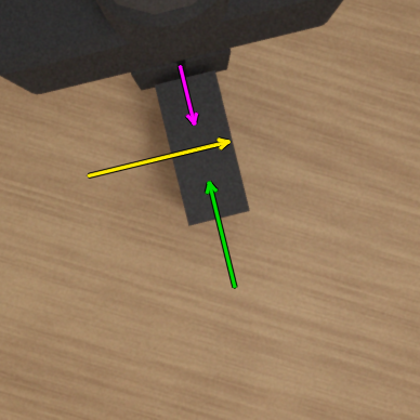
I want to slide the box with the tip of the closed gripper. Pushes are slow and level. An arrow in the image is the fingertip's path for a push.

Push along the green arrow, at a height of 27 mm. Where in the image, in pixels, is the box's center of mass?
(202, 152)

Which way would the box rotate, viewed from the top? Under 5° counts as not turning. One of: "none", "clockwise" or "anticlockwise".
none
